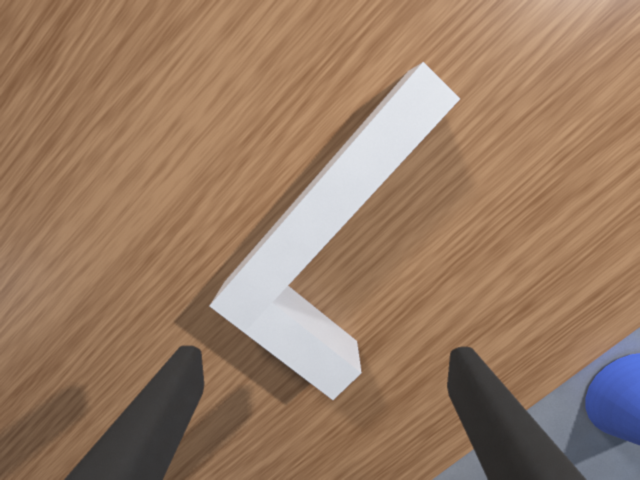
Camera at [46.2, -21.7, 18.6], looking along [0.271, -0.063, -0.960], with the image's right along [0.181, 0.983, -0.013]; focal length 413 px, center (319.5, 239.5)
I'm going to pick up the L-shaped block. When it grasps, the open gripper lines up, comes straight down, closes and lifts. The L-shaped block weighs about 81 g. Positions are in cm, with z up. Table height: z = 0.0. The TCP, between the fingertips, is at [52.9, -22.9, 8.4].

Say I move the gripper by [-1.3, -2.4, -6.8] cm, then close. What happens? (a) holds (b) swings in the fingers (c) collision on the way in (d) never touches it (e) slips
a
